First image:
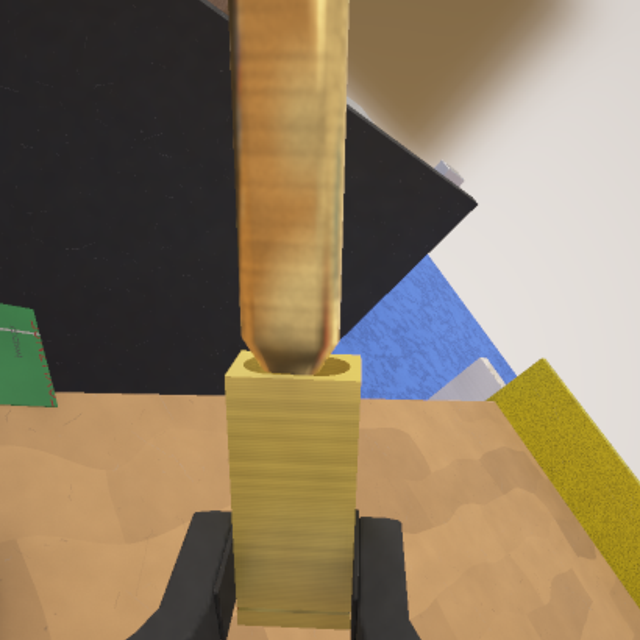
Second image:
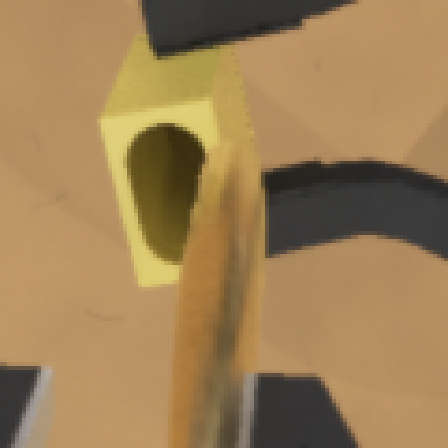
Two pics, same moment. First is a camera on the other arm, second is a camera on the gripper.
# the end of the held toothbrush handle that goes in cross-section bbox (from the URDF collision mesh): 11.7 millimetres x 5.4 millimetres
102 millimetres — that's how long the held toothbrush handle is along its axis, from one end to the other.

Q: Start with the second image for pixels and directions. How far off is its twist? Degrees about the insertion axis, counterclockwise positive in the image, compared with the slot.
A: -7

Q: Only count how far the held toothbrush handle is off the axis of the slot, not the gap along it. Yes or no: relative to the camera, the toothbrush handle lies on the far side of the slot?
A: No

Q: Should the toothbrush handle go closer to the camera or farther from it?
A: Farther

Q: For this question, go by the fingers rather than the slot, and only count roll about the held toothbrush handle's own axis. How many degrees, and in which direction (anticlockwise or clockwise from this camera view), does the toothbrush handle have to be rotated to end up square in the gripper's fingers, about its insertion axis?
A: 6°, clockwise

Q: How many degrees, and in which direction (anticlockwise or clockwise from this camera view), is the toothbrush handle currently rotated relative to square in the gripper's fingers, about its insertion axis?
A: 6°, anticlockwise

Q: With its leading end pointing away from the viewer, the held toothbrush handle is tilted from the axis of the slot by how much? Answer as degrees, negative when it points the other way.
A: 0

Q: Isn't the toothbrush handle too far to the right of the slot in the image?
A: Yes

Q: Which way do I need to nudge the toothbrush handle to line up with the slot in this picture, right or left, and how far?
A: Left, 5.6 mm
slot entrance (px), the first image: (297, 365)
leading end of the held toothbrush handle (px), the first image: (290, 369)
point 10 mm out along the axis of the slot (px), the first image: (297, 288)
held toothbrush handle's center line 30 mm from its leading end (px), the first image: (289, 85)
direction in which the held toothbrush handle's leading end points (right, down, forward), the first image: [-0.03, 0.93, 0.37]
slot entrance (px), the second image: (174, 195)
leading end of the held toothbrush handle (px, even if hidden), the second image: (237, 189)
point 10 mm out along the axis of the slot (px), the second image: (166, 226)
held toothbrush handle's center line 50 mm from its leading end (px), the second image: (208, 389)
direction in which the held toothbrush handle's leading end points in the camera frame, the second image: [-0.04, -0.38, 0.92]
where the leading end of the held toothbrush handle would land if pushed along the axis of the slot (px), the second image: (237, 185)
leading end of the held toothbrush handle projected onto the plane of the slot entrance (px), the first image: (290, 381)

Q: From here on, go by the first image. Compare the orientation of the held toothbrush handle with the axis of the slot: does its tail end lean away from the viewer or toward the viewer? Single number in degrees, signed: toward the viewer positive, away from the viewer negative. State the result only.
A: 0
